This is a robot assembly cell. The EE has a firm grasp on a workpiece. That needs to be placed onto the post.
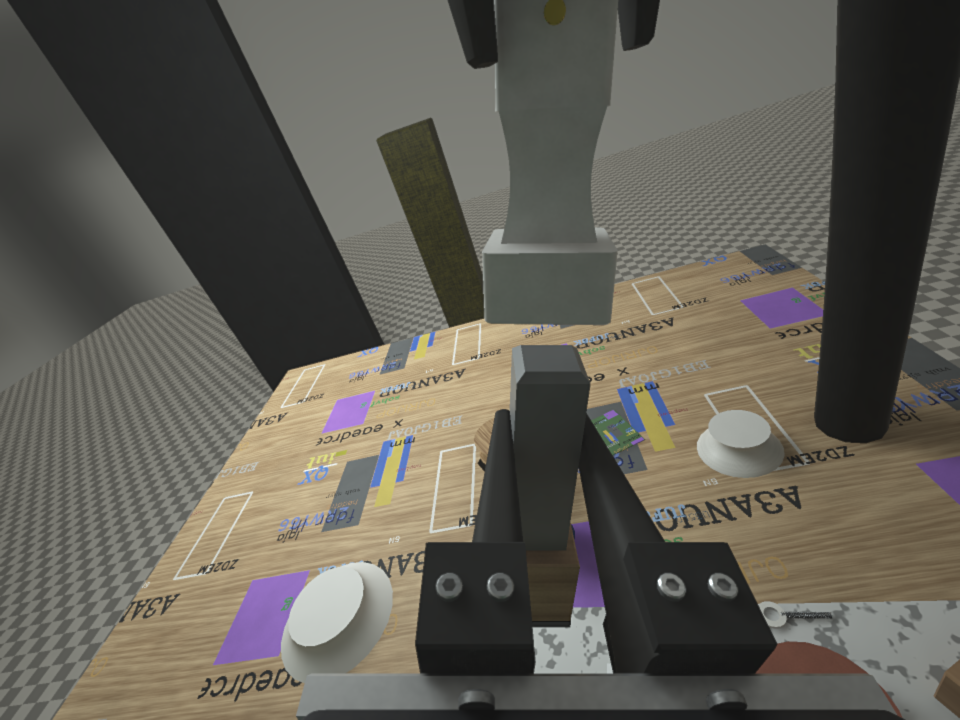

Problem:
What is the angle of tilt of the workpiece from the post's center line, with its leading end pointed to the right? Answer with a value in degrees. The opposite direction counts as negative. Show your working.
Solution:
Leading end at [546, 304]
50 mm back along its center line: [554, 25]
If it were straight, that would be at [569, 20]
The difference has a component of 15.4 px to the left
At about 6.06 px/mm, that's 15.4 / 6.06 = 2.5 mm
Its rear end leans asin(2.5 / 50) = 3° that way, so its leading end points to the right
So: 3

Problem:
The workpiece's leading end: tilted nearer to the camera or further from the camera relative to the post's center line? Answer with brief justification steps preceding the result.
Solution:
Leading end at [546, 304]
50 mm back along its center line: [554, 25]
If it were straight, that would be at [569, 20]
The difference has a component of 2.7 px further from the camera
At about 0.79 px/mm, that's 2.7 / 0.79 = 3.4 mm
Its rear end leans asin(3.4 / 50) = 4° that way, so its leading end points nearer to the camera
So: Nearer

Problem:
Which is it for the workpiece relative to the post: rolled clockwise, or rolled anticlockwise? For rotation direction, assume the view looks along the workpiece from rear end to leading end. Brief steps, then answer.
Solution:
Across its leading end, its midline runs from [490, 303] to [604, 304]
Matched to the post, that would run from [490, 306] to [603, 302]
So it's rolled about 7° clockwise
So: Clockwise

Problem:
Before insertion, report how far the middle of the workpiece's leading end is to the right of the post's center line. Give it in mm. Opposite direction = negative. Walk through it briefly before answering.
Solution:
Leading end at [546, 304], post at [549, 357]
Gap along the axis ≈ 14.6 mm
Pushed straight on, it lands at [542, 361]
Its miss has a component of 7.0 px to the left
Scale that way ≈ 4.27 px/mm
Offset = 7.0 / 4.27 = 1.6 mm
So: -1.6

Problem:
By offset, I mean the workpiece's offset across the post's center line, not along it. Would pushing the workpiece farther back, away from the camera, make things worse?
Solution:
No

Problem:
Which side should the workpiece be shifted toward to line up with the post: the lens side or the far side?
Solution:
the far side
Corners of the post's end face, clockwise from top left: [520, 344], [571, 344], [581, 371], [525, 371]
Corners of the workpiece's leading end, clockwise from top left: [496, 287], [599, 287], [612, 326], [483, 324]
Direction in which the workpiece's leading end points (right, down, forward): [0.04, 0.90, 0.44]
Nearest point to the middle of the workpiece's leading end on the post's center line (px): [554, 300]
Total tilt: 5 degrees
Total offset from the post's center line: 2.7 mm
